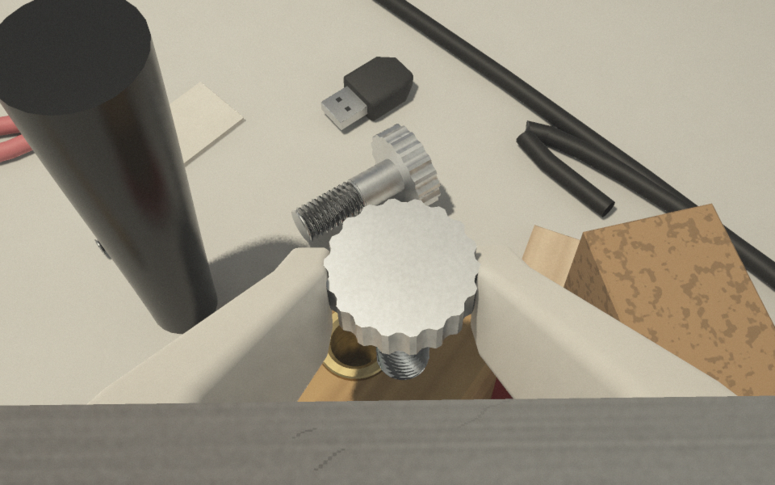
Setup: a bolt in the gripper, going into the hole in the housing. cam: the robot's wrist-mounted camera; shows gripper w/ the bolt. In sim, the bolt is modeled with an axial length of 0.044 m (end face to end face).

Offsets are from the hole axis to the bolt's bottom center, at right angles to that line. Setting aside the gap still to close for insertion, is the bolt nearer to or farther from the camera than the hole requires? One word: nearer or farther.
nearer
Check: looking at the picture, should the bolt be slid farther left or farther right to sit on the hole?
Farther left
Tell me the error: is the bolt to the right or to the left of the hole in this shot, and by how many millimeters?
To the right, 10.8 millimeters
